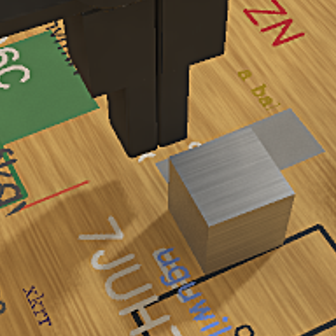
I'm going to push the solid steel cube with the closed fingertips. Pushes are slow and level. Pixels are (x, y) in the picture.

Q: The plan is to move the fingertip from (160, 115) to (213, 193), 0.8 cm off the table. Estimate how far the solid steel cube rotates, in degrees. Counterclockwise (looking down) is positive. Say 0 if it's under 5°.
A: 0
